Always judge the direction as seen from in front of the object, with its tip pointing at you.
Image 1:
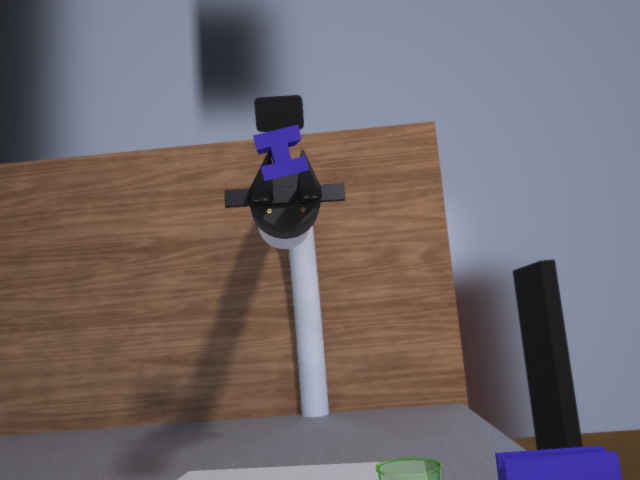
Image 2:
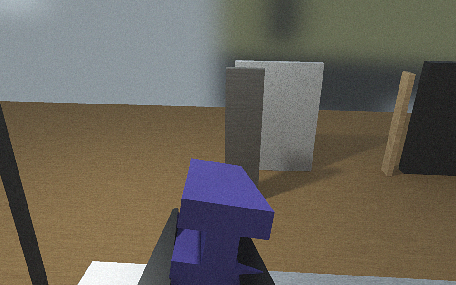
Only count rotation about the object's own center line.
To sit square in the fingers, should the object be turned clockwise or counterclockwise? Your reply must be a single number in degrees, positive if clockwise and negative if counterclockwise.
+10
